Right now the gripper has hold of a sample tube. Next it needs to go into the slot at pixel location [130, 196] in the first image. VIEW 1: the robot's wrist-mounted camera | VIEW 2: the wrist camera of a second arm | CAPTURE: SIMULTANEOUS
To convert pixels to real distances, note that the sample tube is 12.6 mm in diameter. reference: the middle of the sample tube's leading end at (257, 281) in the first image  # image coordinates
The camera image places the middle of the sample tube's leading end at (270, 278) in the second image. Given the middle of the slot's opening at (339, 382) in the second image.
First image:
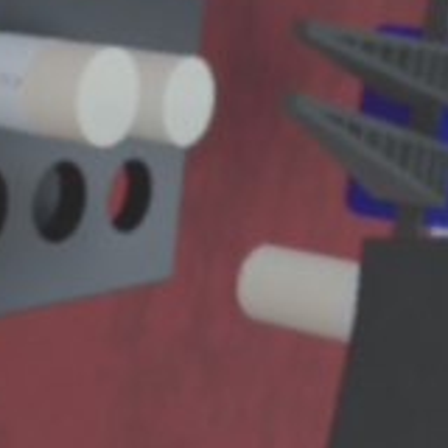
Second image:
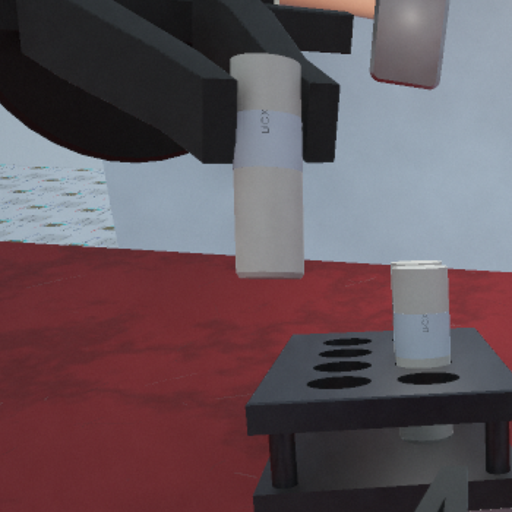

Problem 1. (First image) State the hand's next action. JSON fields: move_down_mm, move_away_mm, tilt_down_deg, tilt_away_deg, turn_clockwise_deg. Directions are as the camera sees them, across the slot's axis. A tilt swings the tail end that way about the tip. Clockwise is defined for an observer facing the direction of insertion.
{"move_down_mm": -9.3, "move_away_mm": -10.2, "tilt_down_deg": 1, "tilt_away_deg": 7, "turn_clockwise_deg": 0}
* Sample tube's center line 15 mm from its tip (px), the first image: (332, 297)
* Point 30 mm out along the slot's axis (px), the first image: (281, 228)
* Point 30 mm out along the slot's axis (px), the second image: (330, 236)
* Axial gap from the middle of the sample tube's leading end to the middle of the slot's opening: 22.5 mm
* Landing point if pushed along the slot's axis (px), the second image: (279, 393)
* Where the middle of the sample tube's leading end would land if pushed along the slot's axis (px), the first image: (150, 254)
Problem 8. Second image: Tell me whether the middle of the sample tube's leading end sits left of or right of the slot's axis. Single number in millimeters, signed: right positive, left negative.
-11.9
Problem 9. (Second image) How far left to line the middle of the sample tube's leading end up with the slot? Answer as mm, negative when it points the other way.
-11.9
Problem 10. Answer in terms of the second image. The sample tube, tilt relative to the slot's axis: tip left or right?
Left
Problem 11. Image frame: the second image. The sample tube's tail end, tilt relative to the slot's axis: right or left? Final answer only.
Right
